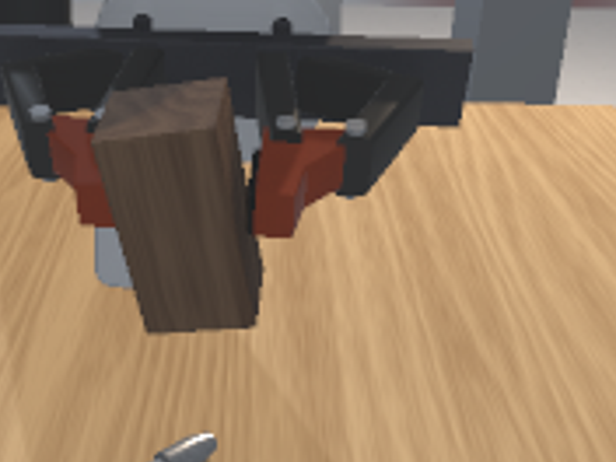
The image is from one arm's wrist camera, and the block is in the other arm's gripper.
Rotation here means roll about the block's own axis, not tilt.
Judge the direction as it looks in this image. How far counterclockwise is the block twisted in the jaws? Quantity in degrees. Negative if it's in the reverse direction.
10.5
